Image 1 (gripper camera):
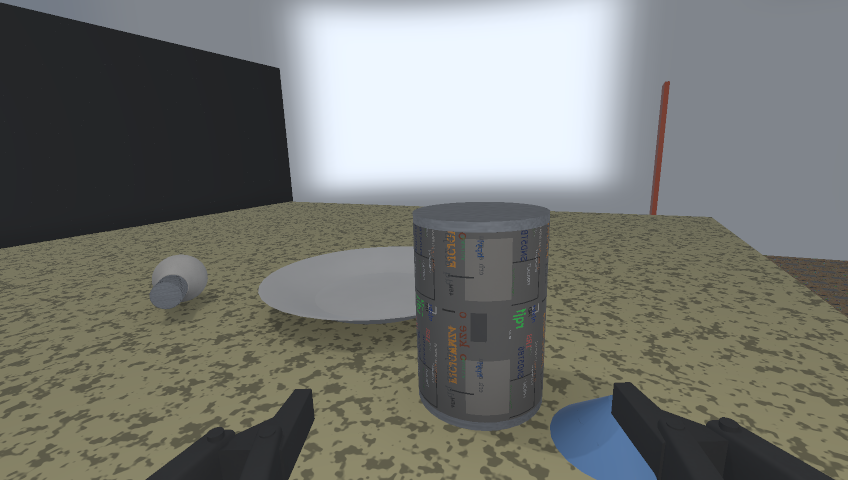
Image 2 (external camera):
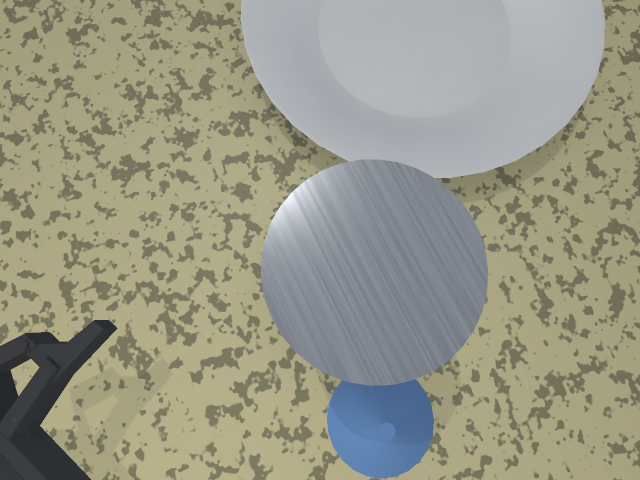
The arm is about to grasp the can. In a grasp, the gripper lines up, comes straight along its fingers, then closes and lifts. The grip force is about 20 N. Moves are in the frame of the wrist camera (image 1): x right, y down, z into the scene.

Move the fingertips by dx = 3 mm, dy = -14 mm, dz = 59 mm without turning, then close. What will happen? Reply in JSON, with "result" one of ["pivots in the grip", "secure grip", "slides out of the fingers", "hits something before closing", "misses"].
{"result": "slides out of the fingers"}
